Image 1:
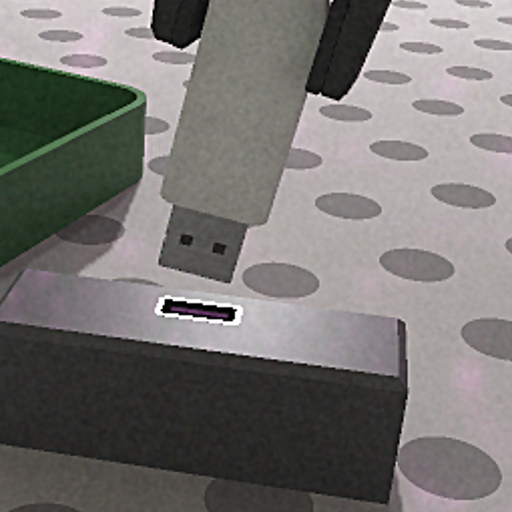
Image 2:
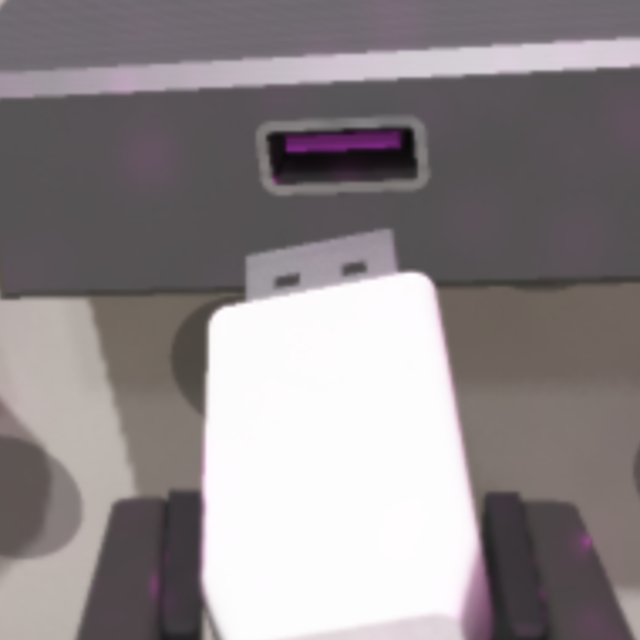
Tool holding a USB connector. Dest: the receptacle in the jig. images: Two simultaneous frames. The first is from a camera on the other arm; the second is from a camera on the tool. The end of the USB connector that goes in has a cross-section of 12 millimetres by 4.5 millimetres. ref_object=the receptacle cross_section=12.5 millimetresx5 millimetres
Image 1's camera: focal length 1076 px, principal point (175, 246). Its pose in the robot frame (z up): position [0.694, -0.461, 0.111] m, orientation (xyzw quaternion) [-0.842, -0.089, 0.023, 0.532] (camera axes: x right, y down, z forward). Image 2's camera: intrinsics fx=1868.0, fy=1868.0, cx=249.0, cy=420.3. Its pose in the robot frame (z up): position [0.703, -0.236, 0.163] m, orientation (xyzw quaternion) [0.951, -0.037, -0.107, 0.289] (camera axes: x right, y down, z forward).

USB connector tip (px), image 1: (194, 268)
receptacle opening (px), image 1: (198, 310)
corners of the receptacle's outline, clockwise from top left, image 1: (165, 298), (237, 308), (233, 322), (159, 312)
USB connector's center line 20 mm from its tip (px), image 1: (227, 156)
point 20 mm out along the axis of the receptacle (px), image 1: (207, 201)
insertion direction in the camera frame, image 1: [-0.06, 0.90, 0.43]
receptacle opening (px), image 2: (342, 155)
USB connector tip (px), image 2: (323, 265)
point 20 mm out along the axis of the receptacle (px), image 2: (304, 273)
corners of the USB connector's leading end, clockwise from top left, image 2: (244, 254), (392, 226), (401, 275), (256, 302)
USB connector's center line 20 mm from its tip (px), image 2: (333, 397)
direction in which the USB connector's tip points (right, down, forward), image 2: [0.00, -0.54, 0.84]
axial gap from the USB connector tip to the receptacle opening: 10.1 mm
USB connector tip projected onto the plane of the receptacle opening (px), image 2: (341, 206)
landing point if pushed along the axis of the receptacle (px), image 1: (190, 323)
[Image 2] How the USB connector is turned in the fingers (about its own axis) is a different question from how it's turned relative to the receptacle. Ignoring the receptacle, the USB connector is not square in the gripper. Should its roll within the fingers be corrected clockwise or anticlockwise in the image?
Clockwise
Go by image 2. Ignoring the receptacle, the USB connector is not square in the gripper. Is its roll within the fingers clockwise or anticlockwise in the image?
Anticlockwise
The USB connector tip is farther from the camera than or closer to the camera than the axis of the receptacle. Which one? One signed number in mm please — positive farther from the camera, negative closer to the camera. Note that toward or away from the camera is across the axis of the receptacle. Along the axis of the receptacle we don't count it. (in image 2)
4.6
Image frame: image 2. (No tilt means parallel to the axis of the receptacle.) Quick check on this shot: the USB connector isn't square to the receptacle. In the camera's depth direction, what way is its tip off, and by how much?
Away from the camera, 4.1°
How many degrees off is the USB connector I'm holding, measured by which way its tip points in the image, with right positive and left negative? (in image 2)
-9.9°
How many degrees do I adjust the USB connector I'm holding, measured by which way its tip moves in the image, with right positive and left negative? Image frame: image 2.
9.9°
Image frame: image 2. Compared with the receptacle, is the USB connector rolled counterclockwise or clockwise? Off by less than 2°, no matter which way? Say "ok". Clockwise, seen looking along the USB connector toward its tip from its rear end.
counterclockwise
